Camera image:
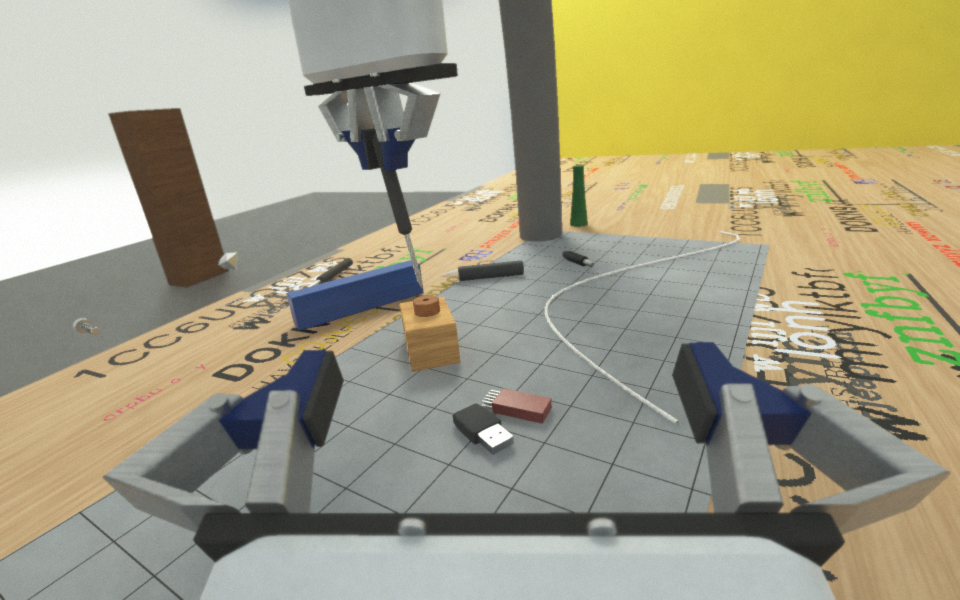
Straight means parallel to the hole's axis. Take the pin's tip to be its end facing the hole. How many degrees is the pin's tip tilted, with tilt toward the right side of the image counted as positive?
8°

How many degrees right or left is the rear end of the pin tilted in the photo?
8° left.

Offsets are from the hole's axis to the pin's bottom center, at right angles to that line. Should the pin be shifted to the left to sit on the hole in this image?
No

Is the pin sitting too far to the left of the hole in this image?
Yes

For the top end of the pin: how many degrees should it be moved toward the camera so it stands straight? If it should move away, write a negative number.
+10°

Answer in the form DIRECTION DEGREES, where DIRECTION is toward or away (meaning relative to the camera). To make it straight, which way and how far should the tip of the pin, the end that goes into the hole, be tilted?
away 10
